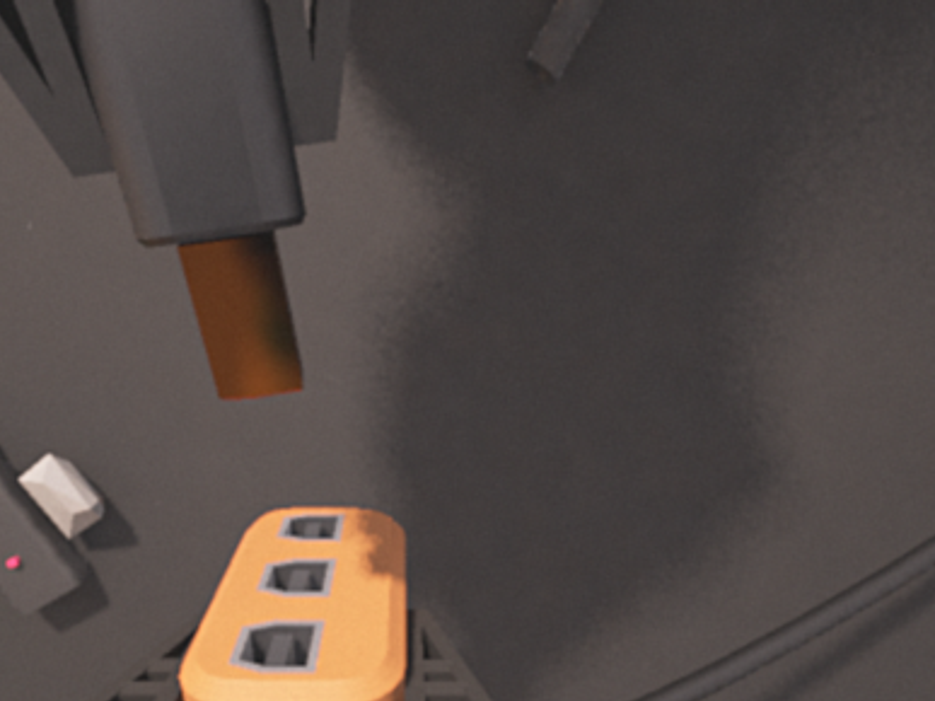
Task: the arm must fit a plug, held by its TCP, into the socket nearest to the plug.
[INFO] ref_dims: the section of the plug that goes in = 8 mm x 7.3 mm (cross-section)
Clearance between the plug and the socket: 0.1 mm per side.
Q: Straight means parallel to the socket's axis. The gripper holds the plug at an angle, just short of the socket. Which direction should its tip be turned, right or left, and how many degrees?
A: Left, 8 degrees
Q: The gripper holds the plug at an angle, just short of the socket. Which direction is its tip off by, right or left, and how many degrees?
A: Right, 8 degrees
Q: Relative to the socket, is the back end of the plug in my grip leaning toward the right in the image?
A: No
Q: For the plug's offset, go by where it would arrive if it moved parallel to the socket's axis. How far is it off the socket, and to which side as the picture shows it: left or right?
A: 1 mm to the right
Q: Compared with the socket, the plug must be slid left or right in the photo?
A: Left
